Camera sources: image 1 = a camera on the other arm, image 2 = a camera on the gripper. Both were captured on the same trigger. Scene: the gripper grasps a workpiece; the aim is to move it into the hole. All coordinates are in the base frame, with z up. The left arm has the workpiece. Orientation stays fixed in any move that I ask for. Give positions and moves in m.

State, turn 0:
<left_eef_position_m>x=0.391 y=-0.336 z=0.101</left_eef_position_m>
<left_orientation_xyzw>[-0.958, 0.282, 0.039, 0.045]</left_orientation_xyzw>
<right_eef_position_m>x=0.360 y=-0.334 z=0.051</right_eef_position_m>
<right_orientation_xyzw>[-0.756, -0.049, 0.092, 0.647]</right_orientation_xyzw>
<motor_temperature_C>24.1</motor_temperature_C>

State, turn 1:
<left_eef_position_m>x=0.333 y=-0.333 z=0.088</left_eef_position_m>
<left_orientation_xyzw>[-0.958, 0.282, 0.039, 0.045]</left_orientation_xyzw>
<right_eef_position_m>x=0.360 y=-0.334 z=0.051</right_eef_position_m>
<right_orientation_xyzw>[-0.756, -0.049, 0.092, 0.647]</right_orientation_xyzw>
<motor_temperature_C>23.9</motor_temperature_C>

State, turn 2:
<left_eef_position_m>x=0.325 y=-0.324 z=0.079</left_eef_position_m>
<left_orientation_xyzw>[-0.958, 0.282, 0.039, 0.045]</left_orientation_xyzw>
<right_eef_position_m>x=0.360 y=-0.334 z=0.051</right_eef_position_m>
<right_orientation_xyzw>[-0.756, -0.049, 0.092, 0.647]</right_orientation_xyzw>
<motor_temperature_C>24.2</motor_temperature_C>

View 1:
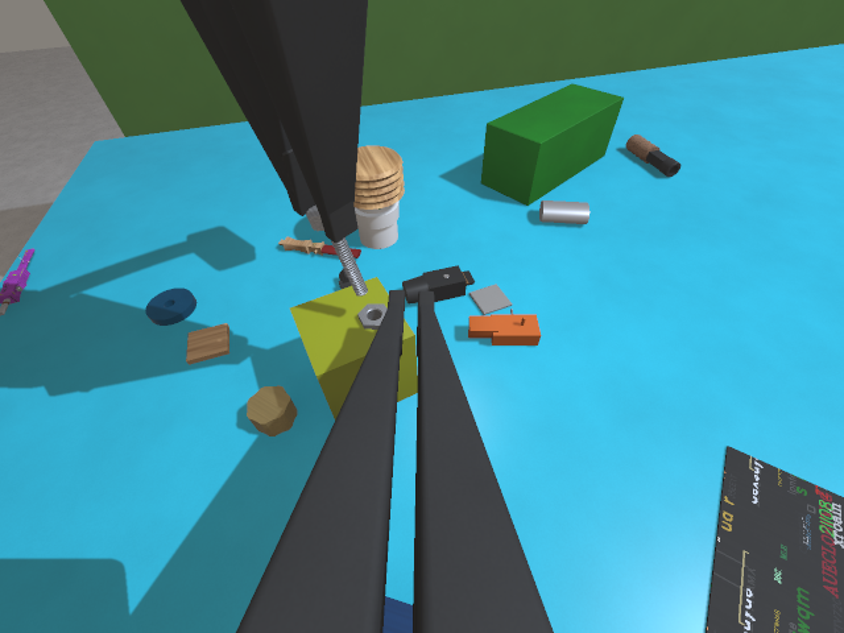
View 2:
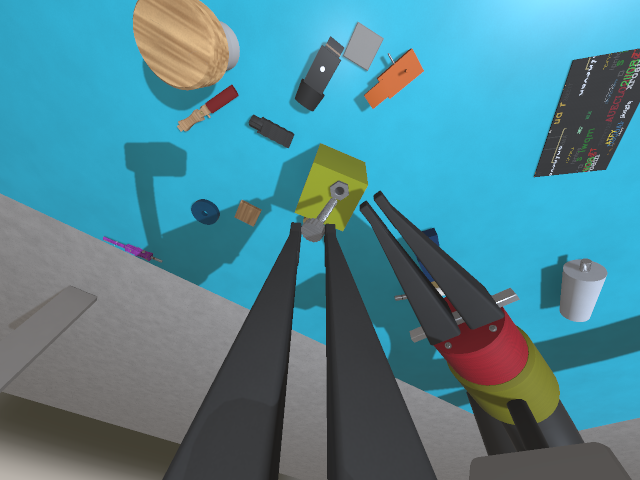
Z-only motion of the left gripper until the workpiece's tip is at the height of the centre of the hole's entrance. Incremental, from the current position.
x=0.000 y=0.000 z=-0.013
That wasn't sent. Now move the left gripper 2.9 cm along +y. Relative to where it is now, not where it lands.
x=0.000 y=0.029 z=0.000
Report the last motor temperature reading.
24.2 C
